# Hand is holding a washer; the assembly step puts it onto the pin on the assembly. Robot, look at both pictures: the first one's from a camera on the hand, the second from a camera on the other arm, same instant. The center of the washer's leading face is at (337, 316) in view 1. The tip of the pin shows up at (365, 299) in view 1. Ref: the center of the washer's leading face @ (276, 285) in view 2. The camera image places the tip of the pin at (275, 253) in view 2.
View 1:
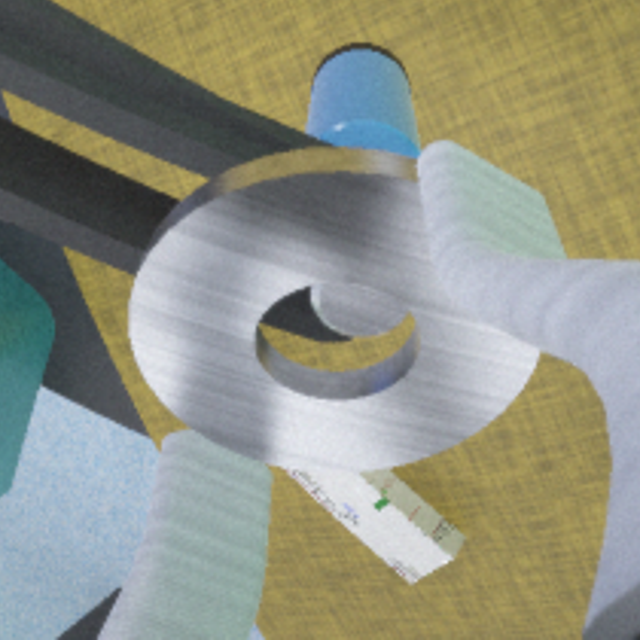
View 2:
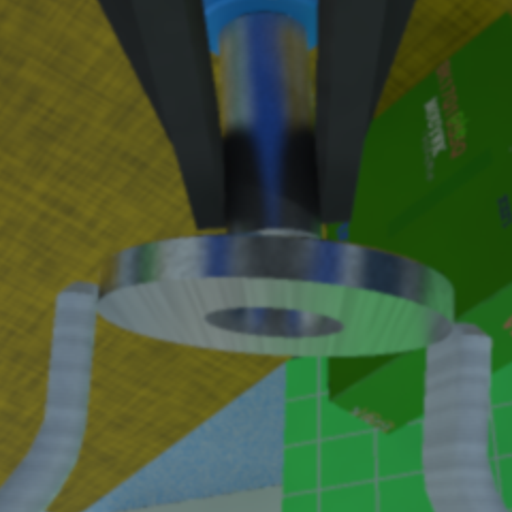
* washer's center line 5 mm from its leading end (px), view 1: (337, 343)
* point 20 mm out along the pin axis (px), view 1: (366, 395)
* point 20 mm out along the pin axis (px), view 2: (281, 390)
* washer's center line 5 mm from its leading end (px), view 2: (274, 321)
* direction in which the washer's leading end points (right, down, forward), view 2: [0.07, -0.99, 0.16]
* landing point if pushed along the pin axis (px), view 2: (274, 244)
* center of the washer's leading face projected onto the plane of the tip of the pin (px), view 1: (338, 290)
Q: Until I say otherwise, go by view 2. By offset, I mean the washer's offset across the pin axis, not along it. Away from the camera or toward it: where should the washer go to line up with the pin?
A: Away from it
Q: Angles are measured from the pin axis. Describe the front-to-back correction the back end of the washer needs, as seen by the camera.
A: Leaning toward the camera
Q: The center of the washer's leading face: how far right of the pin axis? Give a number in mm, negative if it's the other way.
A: 0.0
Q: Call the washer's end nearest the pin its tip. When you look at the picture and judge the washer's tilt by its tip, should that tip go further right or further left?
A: The tip should go further left.
